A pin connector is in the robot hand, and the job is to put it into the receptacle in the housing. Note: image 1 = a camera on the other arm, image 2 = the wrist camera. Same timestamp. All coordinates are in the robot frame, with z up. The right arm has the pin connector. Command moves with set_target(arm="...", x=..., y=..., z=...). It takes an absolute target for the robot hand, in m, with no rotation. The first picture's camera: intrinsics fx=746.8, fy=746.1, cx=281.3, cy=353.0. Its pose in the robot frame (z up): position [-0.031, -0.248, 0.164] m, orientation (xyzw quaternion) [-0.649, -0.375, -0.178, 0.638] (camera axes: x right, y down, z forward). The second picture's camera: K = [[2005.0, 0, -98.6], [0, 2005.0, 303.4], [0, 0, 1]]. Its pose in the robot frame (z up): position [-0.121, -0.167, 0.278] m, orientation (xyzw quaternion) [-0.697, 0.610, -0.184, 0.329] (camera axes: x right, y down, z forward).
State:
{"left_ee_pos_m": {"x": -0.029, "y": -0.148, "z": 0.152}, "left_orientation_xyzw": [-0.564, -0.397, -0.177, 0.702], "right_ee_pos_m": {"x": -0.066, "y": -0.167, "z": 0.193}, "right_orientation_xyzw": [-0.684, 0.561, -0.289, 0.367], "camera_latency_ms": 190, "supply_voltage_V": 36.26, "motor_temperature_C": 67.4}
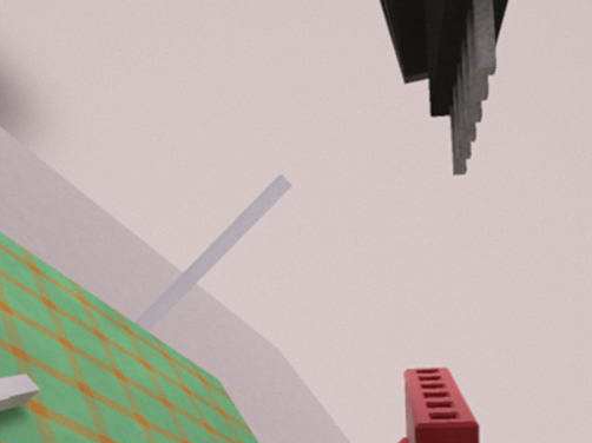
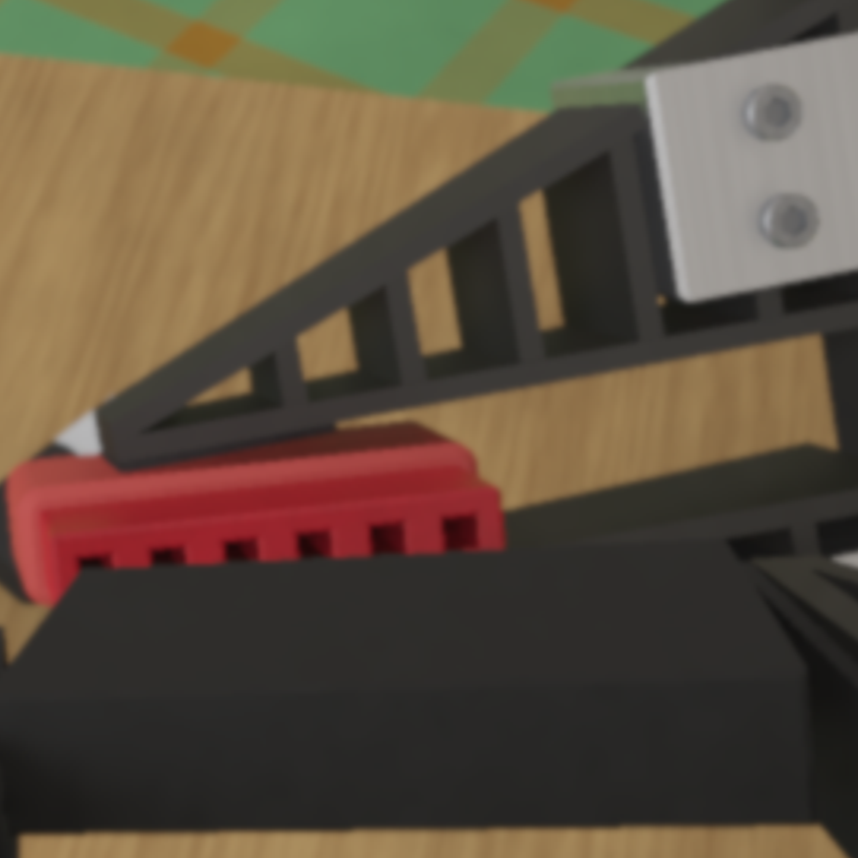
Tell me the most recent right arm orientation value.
[-0.684, 0.561, -0.289, 0.367]

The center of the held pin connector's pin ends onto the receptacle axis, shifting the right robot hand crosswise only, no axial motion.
set_target(arm="right", x=-0.069, y=-0.166, z=0.190)

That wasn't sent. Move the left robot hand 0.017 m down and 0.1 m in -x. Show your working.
Now at {"x": -0.029, "y": -0.148, "z": 0.152}
Move by {"x": -0.100, "y": 0.000, "z": -0.017}
x: -0.029 - 0.100 = -0.129
y: -0.148 + 0.000 = -0.148
z: 0.152 - 0.017 = 0.135
So: set_target(arm="left", x=-0.129, y=-0.148, z=0.135)
